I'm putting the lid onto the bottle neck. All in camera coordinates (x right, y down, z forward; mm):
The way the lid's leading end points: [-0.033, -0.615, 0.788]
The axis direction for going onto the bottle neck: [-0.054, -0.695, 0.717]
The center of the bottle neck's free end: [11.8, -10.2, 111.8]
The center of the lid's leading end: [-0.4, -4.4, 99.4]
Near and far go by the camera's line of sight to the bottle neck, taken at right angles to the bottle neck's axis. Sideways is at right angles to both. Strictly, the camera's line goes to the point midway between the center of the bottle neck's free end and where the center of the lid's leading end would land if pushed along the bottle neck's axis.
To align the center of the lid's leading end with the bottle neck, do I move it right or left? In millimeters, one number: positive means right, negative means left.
12.2

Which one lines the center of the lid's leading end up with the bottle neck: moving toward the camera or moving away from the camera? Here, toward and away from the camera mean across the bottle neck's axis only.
away

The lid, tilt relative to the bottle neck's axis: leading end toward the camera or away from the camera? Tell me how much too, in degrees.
away, 6 deg
